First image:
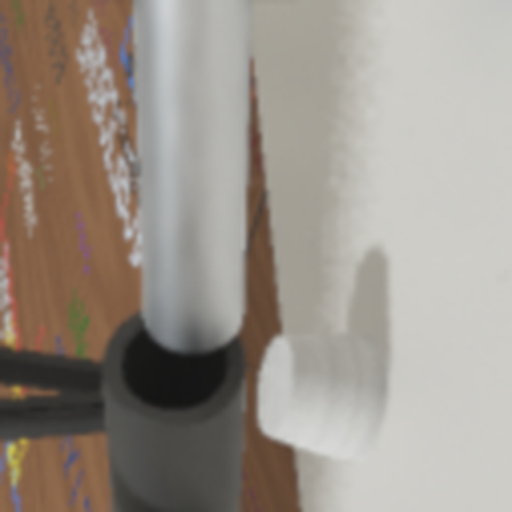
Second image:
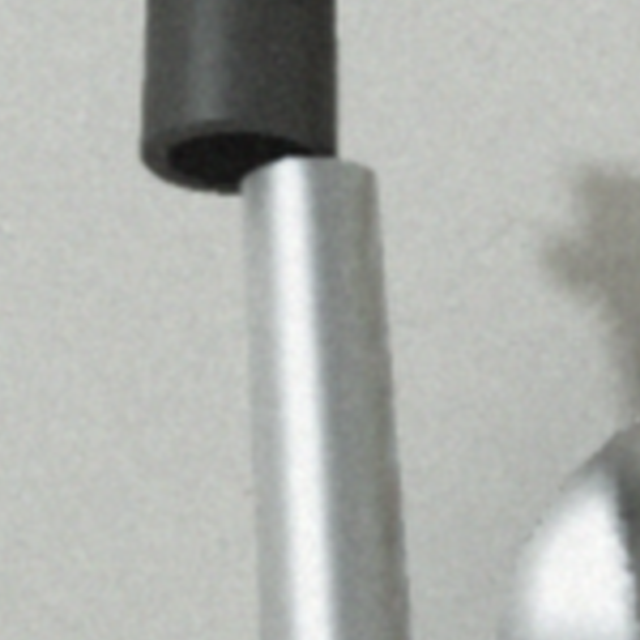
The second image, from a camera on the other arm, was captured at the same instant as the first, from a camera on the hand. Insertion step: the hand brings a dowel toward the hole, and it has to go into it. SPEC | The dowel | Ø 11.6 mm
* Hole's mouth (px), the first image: (174, 361)
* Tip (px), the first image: (193, 312)
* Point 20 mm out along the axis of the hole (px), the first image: (173, 259)
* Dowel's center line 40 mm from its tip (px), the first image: (192, 71)
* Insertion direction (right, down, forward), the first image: [-0.02, 0.68, 0.74]
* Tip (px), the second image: (309, 183)
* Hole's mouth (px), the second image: (239, 162)
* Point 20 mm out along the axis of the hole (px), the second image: (236, 401)
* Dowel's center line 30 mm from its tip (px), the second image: (331, 548)
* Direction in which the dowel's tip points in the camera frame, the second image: [-0.06, -0.89, 0.45]
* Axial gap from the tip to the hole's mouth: 1 mm
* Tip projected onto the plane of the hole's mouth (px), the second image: (309, 175)
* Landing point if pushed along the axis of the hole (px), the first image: (193, 315)
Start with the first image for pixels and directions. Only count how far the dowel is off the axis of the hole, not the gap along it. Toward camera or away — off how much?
6 mm away from the camera.
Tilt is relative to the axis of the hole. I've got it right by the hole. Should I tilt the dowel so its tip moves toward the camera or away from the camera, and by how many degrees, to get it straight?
Tip away from the camera, 3°
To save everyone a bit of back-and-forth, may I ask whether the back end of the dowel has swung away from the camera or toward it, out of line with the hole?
Away
